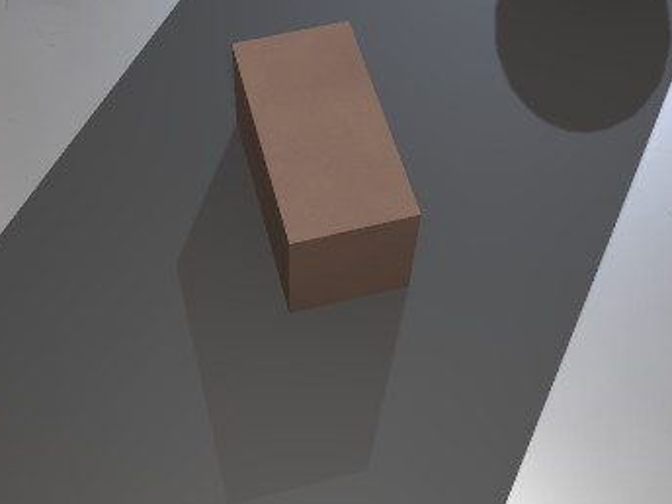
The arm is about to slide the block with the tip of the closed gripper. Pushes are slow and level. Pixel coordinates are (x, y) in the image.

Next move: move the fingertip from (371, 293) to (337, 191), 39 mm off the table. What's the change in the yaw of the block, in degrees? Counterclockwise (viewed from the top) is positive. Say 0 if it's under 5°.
0
